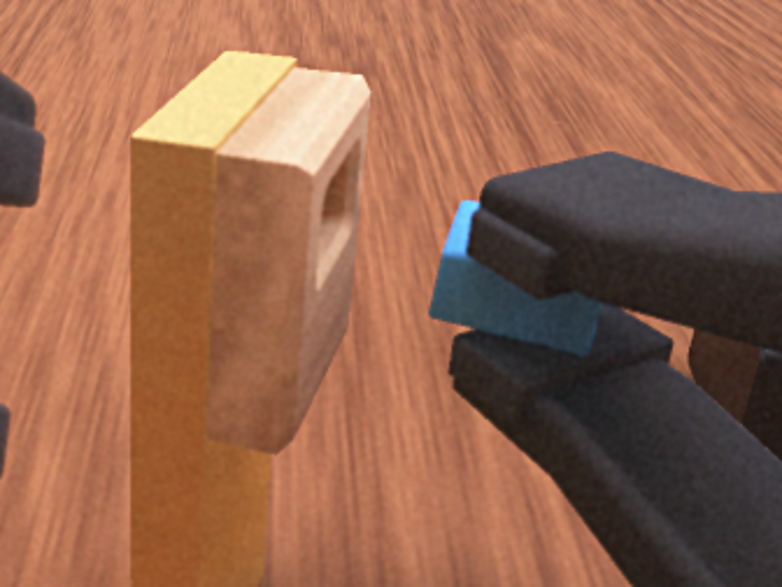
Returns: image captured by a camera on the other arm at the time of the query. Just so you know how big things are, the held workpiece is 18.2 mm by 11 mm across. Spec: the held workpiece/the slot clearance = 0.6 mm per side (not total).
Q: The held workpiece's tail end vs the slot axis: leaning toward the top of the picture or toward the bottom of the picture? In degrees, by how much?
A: down, 4°
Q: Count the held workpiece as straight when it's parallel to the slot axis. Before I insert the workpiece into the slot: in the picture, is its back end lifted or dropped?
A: Dropped
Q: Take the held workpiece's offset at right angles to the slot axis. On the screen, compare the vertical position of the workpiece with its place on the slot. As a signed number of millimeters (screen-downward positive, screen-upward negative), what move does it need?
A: -4 mm
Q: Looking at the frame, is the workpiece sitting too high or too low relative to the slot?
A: Too low
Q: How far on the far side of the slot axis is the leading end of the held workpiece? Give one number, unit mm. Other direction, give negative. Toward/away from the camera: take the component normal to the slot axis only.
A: 18
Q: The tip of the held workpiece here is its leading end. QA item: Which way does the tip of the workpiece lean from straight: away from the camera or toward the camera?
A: The tip leans 2° toward the camera.
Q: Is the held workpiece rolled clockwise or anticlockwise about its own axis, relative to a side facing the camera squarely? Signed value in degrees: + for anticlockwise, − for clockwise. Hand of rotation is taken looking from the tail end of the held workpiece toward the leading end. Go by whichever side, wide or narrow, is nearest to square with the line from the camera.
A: 27
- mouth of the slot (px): (339, 211)
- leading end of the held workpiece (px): (444, 256)
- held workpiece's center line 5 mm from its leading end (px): (481, 265)
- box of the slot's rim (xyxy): [317, 142, 359, 285]
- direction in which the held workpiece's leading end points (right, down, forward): [-0.91, -0.24, 0.33]
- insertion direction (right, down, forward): [-0.91, -0.17, 0.37]
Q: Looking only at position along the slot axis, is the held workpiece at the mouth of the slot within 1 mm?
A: no
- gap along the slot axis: 12 mm
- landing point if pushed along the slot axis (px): (357, 242)
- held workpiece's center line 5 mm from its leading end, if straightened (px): (481, 262)
